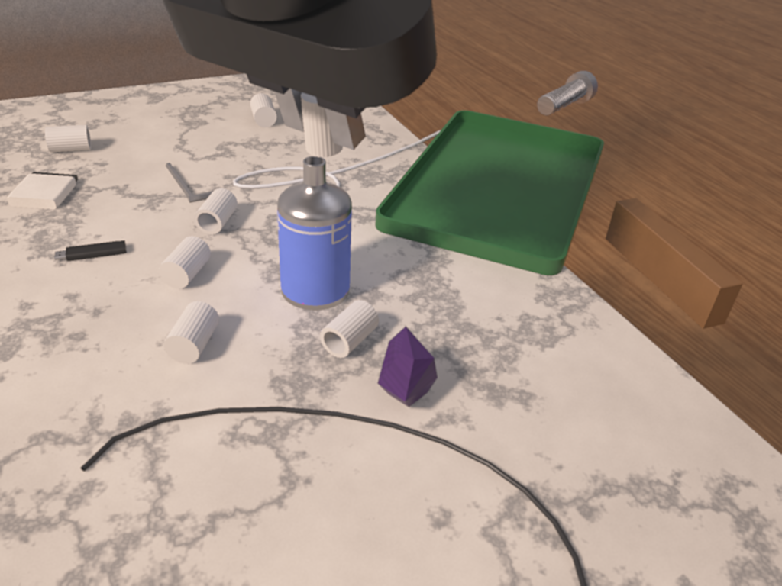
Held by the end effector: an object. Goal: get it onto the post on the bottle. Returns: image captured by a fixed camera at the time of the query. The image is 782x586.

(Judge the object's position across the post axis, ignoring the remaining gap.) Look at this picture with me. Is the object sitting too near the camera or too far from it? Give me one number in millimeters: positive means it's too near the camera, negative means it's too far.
+8 mm
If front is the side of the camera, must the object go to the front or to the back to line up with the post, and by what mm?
To the back, 8 mm.
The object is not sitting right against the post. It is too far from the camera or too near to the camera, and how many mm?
Too near to the camera, by 8 mm.
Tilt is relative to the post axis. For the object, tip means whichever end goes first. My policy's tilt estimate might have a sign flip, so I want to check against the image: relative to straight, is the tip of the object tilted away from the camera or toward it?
The tip is tilted away from the camera.
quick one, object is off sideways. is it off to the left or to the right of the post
to the right
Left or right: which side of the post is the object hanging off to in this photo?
right
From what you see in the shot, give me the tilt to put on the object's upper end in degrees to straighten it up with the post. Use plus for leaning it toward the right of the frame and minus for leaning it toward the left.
4°
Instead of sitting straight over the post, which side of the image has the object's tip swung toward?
Right
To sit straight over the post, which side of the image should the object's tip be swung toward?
Left
